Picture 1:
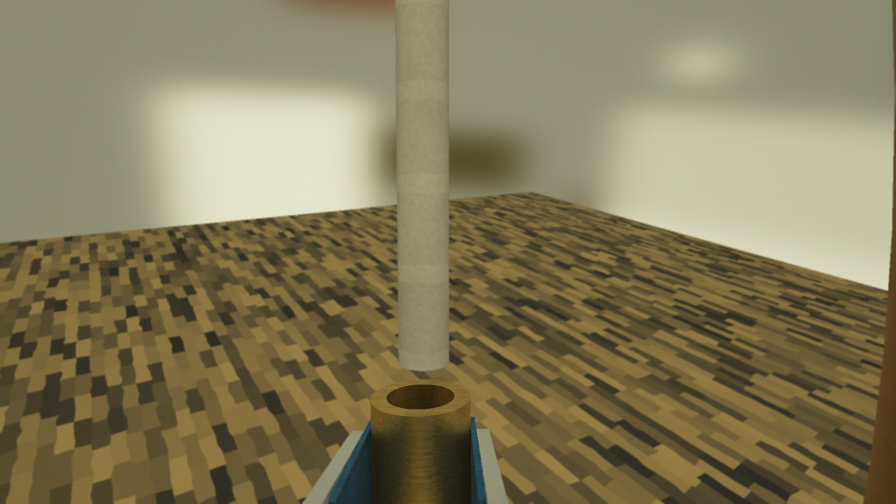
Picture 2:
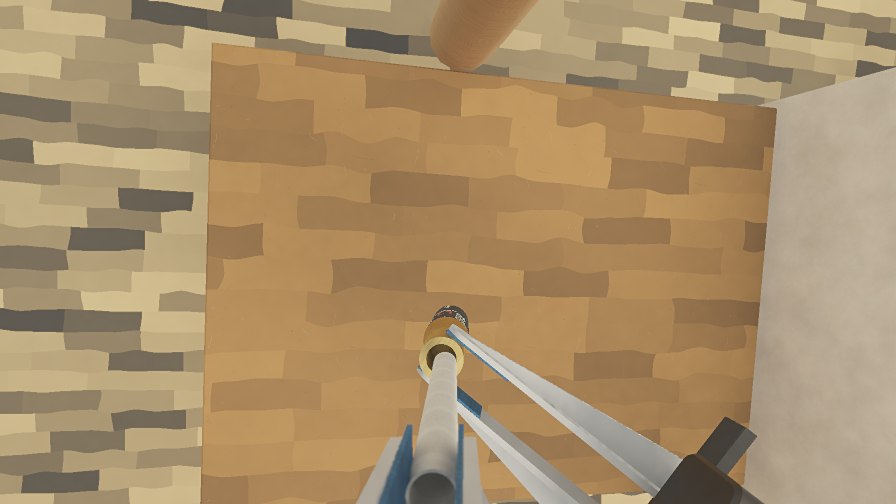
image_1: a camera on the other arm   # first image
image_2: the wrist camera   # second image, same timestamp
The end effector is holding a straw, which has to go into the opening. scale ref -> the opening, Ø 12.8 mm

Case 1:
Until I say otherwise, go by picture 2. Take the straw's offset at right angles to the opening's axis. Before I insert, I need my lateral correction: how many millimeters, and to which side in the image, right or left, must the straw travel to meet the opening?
1.8 mm, left
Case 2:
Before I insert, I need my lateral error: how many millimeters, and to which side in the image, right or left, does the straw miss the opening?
1.8 mm, right
